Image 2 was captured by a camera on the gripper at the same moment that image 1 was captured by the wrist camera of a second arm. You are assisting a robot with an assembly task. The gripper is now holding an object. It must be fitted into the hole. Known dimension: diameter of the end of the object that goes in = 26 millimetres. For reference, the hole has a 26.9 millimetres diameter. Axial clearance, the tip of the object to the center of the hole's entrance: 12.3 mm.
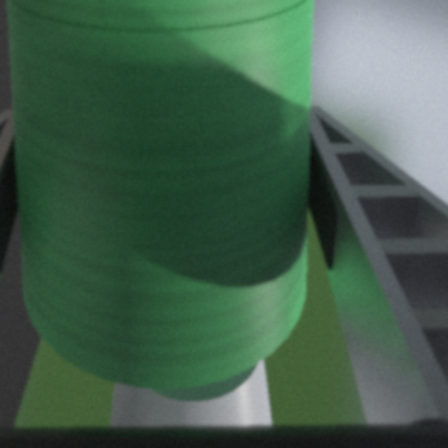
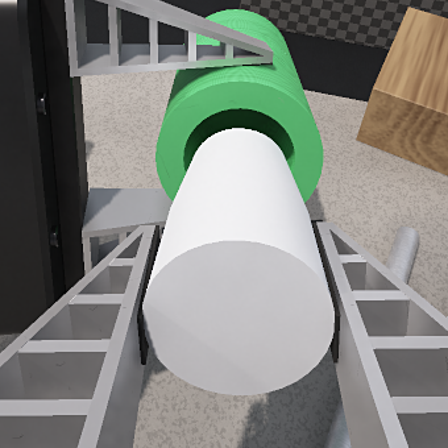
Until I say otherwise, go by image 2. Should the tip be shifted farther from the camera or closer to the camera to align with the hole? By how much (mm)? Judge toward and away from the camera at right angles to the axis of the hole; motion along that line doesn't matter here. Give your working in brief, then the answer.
Image 2: tip at (239, 172), hole at (239, 159)
Image 1: tip at (190, 337), hole at (163, 262)
Let g be the gap along the axis, d the offset away from image 2's camera, and s the offset to the right in image 2
s ≈ -0.1 mm
In image 2 it looks 2.6 mm out along the axis: 0.48 g + 0.88 d = 2.6
In image 1 it looks 9.8 mm out along the axis: 0.78 g - 0.04 d - 0.63 s = 9.8
Solving: g = 12.3 mm, d = -3.7 mm
Answer: 3.7 mm farther
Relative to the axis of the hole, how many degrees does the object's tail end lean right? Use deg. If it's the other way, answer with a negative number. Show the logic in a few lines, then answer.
Tip at (239, 172)
30 mm back along its center line: (238, 266)
If it were straight, that would be at (243, 266)
The difference has a component of 4.9 px left
At about 6.13 px/mm, that's 4.9 / 6.13 = 0.8 mm
Its tail end leans asin(0.8 / 30) = 2° that way, so its tip points right
Answer: -2
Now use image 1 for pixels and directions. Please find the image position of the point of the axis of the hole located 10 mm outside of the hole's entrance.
(164, 322)
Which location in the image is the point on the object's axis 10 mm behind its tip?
(190, 397)
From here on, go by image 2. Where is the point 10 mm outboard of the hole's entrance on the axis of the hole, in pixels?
(240, 181)
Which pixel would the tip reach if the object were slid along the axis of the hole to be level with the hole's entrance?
(238, 145)
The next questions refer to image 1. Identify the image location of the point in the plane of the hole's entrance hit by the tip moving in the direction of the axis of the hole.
(189, 263)
